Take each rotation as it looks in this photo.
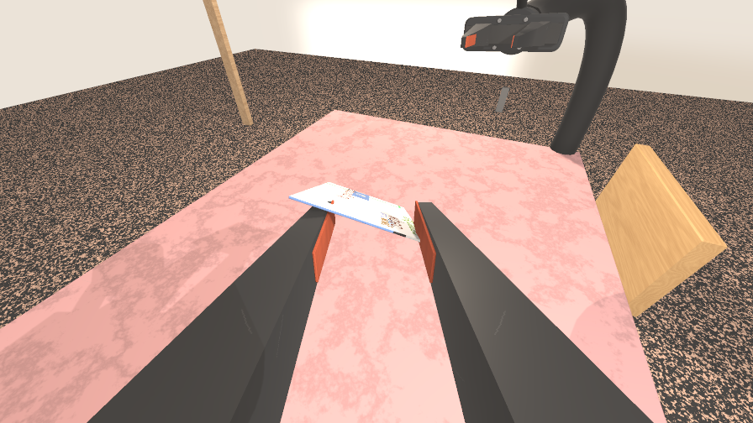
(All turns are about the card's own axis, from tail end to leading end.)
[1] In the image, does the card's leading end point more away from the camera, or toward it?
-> away
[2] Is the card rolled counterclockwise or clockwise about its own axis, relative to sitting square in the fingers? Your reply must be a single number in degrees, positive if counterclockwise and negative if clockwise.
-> -19
